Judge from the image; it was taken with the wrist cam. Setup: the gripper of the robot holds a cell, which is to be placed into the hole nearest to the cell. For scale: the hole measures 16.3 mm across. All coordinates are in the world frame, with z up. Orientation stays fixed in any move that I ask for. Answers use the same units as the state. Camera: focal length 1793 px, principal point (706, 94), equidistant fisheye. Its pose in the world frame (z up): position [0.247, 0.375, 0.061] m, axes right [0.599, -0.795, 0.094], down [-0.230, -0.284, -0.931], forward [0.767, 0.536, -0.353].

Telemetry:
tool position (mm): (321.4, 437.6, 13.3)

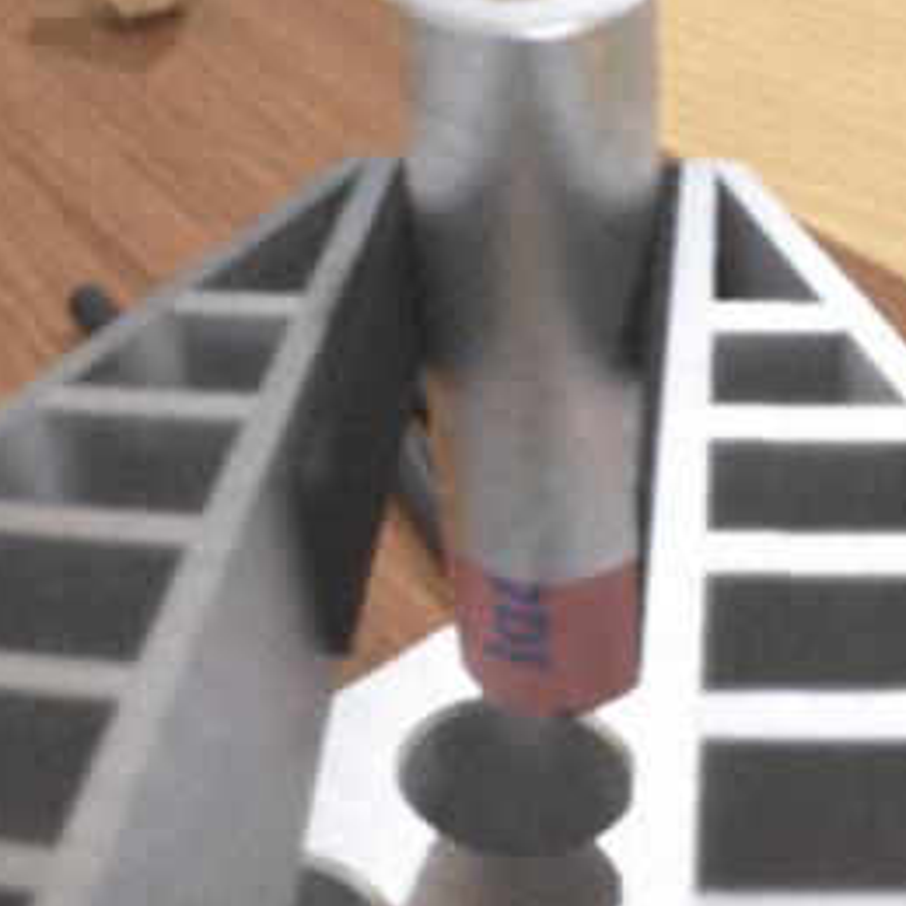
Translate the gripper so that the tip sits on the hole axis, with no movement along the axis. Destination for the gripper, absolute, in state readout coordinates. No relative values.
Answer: (318.9, 438.8, 13.3)
